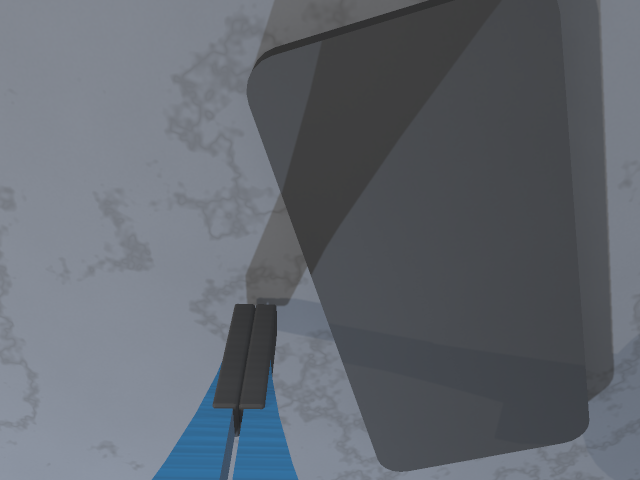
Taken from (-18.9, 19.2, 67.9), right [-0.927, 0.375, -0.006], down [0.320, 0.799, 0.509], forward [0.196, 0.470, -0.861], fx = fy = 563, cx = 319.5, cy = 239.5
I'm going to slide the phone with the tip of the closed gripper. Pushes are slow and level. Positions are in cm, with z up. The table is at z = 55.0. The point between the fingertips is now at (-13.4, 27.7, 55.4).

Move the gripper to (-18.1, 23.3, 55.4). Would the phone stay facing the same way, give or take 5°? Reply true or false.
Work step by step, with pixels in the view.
The push goes from (256, 318) to (359, 113).
In the view, it goes mostly up.
The center of mass is at (444, 279).
The push's line passes left of the center of mass.
Pushing up, left of the center of mass, turns it clockwise.
Answer: false
